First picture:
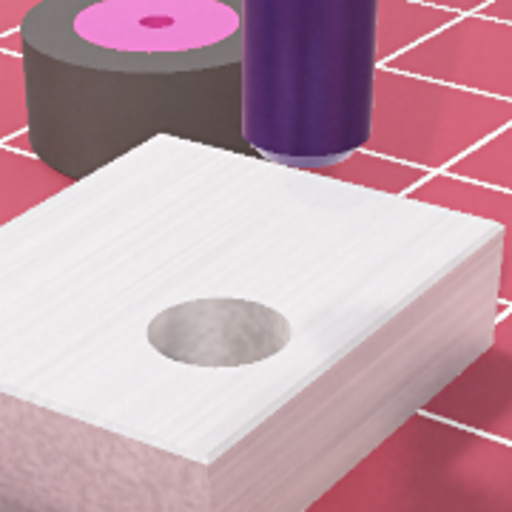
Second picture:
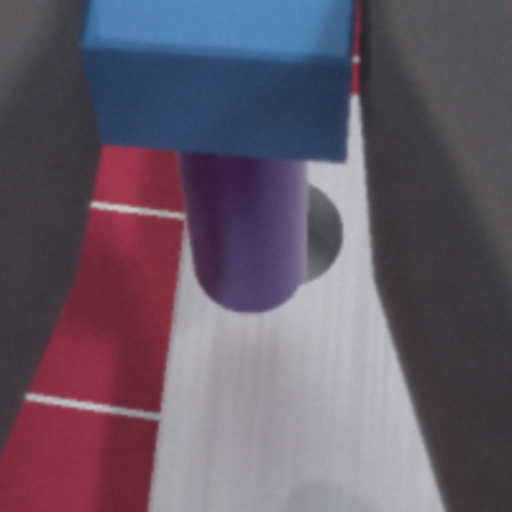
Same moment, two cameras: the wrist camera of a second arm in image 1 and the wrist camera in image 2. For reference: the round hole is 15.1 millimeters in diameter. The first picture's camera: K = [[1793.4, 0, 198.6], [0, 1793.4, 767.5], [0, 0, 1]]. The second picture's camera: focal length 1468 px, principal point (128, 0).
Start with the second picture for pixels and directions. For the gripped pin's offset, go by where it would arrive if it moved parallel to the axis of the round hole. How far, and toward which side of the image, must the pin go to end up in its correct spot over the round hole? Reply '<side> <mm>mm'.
right 4.3mm
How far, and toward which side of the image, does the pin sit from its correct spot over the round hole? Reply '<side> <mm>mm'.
left 4.3mm
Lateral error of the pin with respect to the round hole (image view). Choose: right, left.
Left
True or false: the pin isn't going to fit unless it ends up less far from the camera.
False
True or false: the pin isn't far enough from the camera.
True
